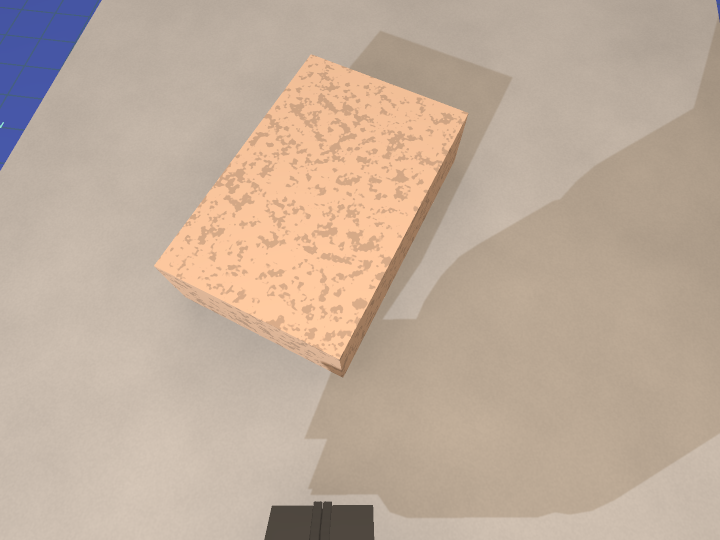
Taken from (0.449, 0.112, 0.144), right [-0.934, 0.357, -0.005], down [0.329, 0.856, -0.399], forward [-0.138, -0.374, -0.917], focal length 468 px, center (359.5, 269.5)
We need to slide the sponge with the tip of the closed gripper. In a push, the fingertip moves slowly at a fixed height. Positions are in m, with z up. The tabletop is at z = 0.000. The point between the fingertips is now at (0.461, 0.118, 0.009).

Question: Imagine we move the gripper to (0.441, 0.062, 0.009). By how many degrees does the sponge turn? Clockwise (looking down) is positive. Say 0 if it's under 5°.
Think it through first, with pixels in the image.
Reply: The push goes from (323, 515) to (327, 297).
In the image, it goes mostly up.
The center of mass is at (326, 205). Projected to the push's height, it's at (326, 210).
The push's line passes through the center of mass.
Pushing up, through the center of mass, slides it with almost no turn.
Answer: 0
